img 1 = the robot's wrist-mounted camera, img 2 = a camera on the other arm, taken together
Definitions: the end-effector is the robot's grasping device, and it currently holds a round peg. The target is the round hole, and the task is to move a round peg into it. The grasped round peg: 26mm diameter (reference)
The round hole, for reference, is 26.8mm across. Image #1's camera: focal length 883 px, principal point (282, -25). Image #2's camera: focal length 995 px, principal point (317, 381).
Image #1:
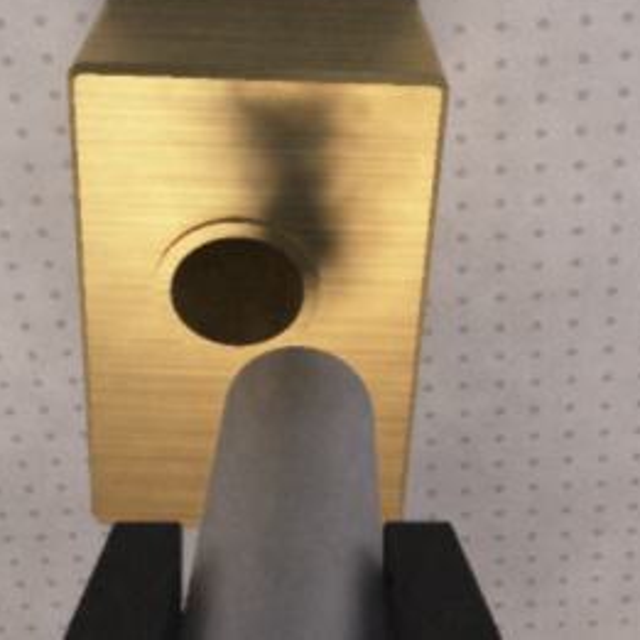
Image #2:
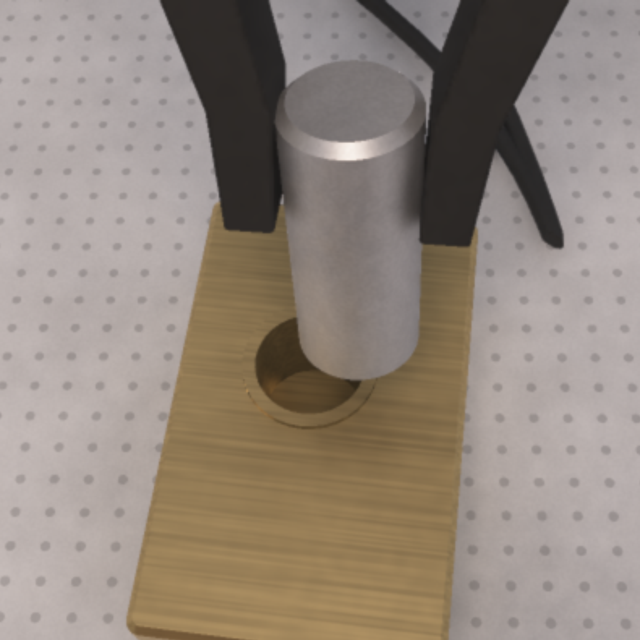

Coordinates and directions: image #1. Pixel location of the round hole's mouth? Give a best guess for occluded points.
(237, 292)
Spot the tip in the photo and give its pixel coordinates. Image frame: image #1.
(299, 408)
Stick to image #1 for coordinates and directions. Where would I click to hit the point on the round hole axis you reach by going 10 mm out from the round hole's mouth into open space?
(234, 329)
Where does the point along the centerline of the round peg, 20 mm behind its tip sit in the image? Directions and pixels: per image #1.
(293, 491)
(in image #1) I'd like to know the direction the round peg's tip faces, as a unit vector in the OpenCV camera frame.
[0.06, -0.15, 0.99]
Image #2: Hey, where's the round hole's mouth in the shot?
(309, 363)
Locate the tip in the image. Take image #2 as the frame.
(358, 338)
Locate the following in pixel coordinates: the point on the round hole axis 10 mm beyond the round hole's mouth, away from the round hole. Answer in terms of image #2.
(308, 344)
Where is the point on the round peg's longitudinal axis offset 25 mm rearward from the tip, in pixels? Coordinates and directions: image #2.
(355, 258)
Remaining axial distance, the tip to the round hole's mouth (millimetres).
24 mm
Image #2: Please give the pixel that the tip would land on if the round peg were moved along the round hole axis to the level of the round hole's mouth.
(357, 384)
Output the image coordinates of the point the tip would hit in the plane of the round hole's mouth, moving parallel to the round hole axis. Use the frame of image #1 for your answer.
(297, 312)
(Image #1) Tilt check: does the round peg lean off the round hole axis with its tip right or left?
right
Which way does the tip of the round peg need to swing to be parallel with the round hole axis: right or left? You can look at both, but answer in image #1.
left
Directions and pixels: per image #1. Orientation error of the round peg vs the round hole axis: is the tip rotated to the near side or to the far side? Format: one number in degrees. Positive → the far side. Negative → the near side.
11
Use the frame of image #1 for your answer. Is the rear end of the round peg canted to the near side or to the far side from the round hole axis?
near side
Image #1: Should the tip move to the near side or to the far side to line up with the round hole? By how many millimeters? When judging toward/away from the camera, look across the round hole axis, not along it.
4 mm to the near side
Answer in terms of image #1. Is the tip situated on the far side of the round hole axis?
yes
